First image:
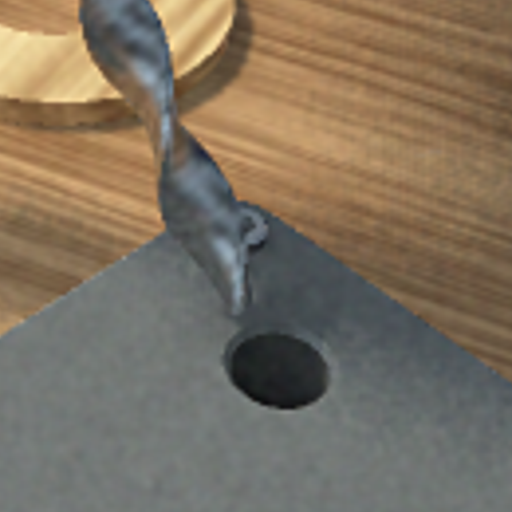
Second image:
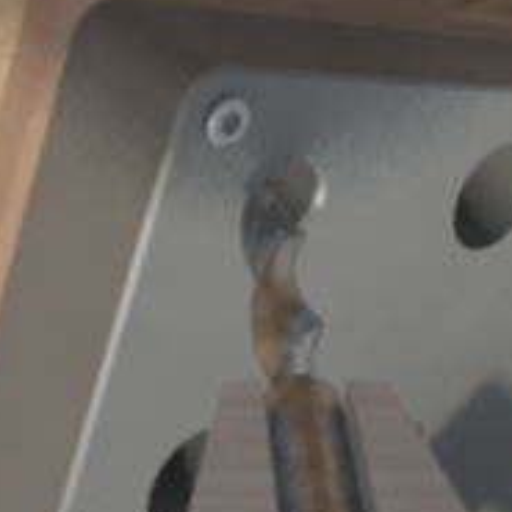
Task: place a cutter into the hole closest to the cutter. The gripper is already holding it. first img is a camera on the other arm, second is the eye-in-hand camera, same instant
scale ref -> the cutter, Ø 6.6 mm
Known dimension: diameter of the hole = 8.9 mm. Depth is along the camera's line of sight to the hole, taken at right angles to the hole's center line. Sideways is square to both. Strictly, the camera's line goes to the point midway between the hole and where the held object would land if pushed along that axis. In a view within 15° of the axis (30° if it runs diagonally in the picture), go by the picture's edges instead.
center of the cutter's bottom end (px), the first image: (237, 297)
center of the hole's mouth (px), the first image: (281, 365)
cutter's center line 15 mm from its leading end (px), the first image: (173, 150)
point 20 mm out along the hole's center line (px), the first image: (318, 198)
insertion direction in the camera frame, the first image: [-0.08, 0.73, 0.67]
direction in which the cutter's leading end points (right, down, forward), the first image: [0.39, 0.86, 0.33]
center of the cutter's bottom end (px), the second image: (269, 208)
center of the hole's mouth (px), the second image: (291, 199)
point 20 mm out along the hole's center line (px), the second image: (419, 288)
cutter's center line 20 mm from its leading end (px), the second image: (284, 309)
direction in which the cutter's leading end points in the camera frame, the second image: [-0.02, -0.32, 0.95]
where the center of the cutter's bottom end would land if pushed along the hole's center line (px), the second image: (250, 195)
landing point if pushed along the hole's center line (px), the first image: (232, 322)
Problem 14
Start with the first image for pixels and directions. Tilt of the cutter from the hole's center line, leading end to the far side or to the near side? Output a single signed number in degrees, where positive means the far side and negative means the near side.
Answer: -16
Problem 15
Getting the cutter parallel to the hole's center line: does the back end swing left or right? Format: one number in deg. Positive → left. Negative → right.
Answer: -31
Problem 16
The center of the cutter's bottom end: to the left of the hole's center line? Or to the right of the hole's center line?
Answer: left
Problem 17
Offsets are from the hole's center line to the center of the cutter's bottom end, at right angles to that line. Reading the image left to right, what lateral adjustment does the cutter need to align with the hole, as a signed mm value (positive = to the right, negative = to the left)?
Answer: +5 mm
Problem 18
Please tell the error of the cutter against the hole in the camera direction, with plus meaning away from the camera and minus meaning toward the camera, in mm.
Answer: +4 mm
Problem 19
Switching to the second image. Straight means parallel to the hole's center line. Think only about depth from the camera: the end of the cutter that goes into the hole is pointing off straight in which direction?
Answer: Away from the camera
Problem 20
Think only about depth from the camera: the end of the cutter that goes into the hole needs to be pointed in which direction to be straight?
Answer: Toward the camera
